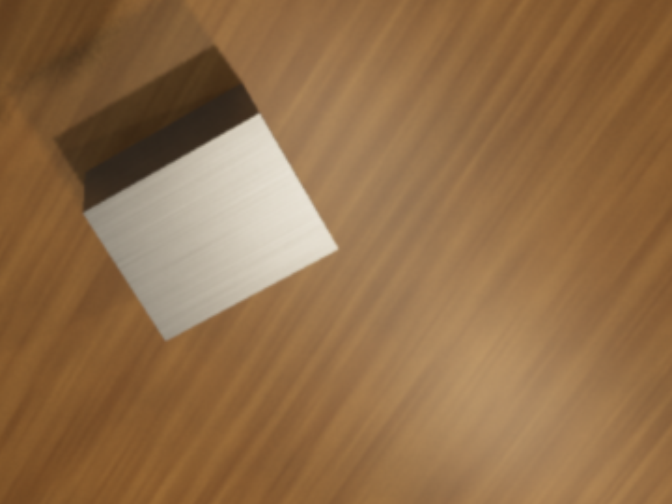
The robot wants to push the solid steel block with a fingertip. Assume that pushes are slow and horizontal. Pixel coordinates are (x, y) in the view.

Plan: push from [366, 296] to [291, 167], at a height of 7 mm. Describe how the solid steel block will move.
It slides, and turns counterclockwise by about 30° (seen from above).
